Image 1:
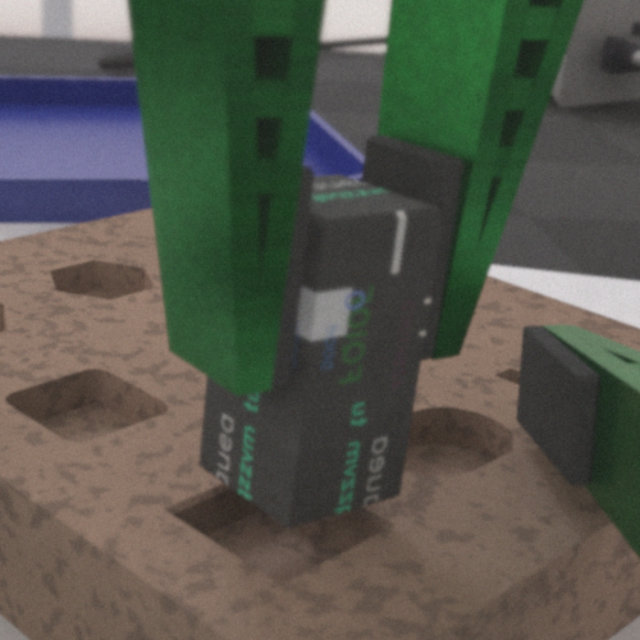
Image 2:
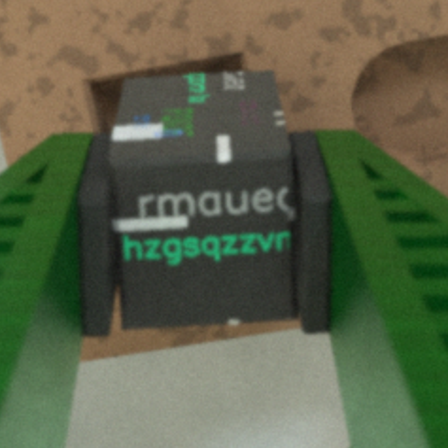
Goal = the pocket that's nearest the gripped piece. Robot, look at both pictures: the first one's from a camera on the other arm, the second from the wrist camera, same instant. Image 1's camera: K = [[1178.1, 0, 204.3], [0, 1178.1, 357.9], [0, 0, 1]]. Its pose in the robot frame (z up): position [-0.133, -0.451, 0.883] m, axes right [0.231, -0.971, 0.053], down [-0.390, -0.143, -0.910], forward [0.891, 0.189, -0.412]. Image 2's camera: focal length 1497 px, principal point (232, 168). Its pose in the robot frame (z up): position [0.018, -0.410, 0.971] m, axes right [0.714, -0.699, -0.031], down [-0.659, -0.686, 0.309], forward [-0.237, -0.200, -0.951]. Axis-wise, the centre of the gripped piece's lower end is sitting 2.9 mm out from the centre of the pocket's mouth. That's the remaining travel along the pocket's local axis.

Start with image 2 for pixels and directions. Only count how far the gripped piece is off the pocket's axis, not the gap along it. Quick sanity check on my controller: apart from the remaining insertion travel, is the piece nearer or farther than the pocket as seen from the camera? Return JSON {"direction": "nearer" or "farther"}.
{"direction": "nearer"}

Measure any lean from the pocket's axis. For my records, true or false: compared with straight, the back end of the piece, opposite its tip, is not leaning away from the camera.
True

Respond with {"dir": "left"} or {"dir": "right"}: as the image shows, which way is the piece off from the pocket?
{"dir": "right"}

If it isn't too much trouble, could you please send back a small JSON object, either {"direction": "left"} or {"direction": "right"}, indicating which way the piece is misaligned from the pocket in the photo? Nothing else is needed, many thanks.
{"direction": "right"}

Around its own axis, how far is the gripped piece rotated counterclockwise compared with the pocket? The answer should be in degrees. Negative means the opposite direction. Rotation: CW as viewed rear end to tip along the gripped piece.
-7

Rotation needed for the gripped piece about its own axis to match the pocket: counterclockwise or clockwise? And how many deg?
counterclockwise, 7°

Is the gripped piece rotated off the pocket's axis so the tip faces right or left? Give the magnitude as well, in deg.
left, 3°

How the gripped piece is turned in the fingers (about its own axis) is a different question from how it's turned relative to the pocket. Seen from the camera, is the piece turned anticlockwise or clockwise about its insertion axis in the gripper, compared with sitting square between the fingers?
Anticlockwise
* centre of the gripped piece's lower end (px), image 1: (297, 484)
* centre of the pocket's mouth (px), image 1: (279, 516)
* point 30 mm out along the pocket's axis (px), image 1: (303, 257)
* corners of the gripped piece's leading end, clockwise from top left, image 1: (205, 470), (305, 445), (391, 498), (288, 528)
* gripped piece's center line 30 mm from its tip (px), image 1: (330, 219)
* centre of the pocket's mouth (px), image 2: (178, 144)
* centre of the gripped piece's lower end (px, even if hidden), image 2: (203, 144)
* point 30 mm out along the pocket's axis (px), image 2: (157, 242)
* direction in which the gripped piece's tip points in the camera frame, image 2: [-0.02, -0.28, 0.96]
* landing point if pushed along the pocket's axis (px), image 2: (204, 136)
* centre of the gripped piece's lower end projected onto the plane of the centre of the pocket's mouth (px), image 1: (295, 506)

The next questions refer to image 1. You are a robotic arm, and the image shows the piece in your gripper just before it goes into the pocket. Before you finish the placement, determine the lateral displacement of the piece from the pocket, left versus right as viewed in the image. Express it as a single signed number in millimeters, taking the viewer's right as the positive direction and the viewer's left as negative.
+1.7 mm

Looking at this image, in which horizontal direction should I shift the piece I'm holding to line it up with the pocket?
To the left.

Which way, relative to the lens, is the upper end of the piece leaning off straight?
Away from the lens
